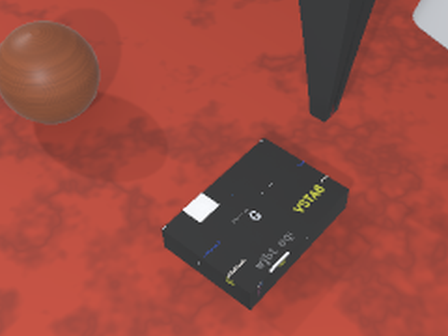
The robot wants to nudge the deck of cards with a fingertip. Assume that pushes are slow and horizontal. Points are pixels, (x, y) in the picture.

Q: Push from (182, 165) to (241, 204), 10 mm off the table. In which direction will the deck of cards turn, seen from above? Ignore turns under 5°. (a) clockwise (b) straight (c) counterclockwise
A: b
